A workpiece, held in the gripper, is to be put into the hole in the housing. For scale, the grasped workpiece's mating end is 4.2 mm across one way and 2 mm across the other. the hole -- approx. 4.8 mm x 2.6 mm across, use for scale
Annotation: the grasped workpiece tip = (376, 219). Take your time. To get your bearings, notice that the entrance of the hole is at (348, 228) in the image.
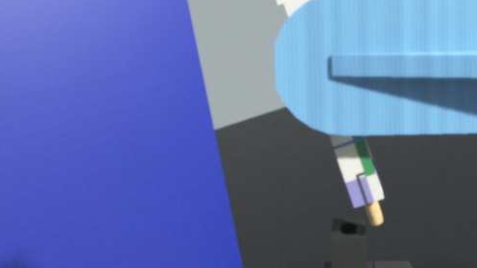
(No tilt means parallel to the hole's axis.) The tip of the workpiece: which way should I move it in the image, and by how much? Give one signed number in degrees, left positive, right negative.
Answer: 18°
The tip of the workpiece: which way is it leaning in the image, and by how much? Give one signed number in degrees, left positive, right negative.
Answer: -18°
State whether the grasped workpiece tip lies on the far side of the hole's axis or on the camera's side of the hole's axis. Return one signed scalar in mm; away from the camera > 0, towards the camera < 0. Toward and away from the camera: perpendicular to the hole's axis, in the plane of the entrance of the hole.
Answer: -3
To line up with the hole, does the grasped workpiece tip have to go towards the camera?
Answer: no
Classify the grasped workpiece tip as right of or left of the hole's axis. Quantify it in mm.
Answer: right, 4 mm
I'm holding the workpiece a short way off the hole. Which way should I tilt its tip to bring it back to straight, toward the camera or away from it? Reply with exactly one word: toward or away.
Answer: toward
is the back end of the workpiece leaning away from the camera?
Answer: no
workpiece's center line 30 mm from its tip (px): (316, 42)
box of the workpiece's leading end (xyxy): [370, 213, 383, 226]
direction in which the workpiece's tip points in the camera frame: [0.32, 0.94, 0.09]
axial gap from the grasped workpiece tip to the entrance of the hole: 2 mm
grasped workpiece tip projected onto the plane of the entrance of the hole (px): (376, 234)
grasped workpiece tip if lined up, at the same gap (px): (348, 213)
